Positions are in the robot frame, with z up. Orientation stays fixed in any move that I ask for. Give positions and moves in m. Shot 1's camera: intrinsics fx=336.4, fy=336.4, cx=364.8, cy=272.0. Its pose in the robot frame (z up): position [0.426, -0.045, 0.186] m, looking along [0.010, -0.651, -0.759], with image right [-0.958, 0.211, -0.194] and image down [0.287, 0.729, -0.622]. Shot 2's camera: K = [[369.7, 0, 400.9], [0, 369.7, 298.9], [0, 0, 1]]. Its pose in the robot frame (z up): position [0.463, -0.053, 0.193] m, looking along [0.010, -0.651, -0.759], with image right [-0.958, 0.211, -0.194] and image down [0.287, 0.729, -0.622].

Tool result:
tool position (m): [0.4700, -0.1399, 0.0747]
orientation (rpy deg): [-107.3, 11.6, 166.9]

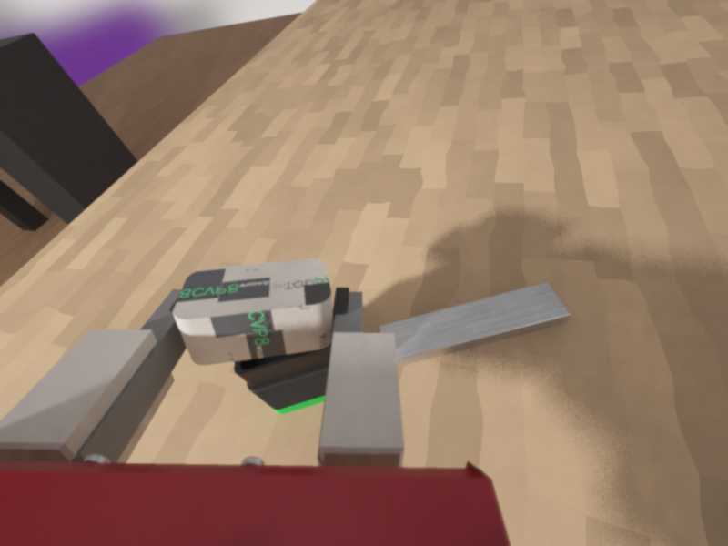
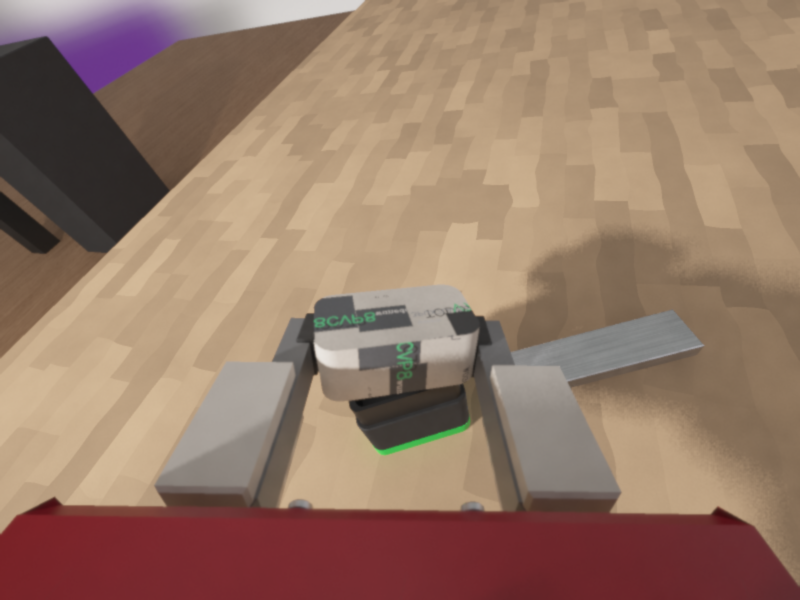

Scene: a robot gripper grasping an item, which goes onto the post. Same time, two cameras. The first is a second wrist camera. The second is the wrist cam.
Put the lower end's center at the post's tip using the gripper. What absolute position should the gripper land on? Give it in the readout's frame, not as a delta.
[0.4709, -0.1476, 0.0539]
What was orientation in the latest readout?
[-107.3, 11.6, 166.9]
